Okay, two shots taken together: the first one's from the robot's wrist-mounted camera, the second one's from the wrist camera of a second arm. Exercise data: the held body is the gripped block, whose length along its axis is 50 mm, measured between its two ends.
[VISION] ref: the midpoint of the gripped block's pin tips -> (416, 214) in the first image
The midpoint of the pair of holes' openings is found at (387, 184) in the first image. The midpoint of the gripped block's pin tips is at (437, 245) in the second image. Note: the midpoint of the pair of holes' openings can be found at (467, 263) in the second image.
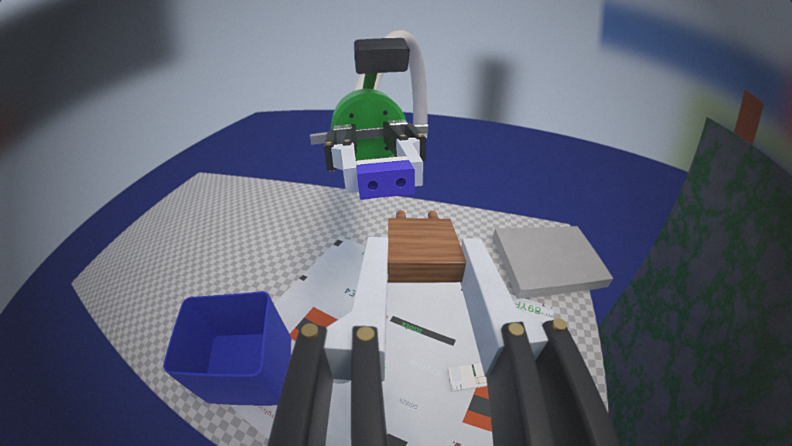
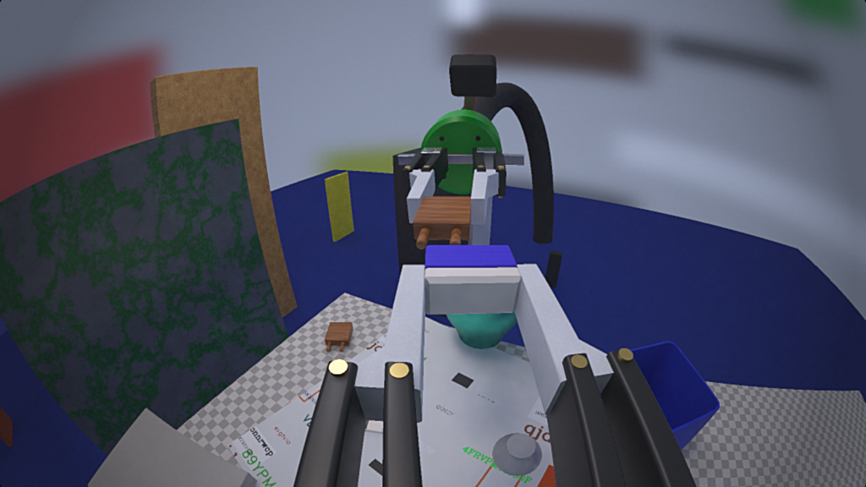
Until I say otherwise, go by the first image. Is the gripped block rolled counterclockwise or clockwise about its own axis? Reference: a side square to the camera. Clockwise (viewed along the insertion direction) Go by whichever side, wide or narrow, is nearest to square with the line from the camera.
clockwise
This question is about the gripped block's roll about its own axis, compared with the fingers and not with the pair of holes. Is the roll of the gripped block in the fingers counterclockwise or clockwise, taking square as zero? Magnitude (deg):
0 deg
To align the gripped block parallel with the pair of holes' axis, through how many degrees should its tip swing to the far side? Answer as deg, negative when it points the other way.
-6
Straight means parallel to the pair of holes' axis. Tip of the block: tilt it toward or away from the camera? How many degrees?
Toward, 6°
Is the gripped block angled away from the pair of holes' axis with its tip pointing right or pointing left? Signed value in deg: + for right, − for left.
7
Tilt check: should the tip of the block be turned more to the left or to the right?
left
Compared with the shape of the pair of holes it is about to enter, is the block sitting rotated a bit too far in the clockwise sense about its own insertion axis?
Yes
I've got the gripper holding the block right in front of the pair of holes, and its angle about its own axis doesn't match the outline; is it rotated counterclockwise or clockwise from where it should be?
It's rotated 4° clockwise from where it should be.
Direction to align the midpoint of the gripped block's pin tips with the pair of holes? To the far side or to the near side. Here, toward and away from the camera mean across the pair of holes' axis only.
near side
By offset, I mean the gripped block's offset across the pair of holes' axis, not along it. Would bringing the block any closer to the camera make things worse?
No
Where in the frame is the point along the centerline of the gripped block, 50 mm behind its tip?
(426, 273)
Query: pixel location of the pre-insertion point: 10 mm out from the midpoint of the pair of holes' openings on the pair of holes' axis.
(389, 191)
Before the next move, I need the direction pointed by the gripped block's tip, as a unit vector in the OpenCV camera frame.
[-0.02, -0.50, 0.87]
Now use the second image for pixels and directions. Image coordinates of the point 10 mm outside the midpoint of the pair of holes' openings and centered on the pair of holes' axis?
(465, 251)
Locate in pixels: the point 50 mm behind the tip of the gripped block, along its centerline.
(447, 204)
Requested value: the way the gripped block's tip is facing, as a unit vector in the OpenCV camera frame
[-0.15, 0.53, -0.83]
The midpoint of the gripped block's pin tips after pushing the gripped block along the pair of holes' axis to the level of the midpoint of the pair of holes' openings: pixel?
(438, 276)
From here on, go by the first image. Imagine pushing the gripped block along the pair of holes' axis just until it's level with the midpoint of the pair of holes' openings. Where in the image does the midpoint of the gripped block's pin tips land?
(406, 191)
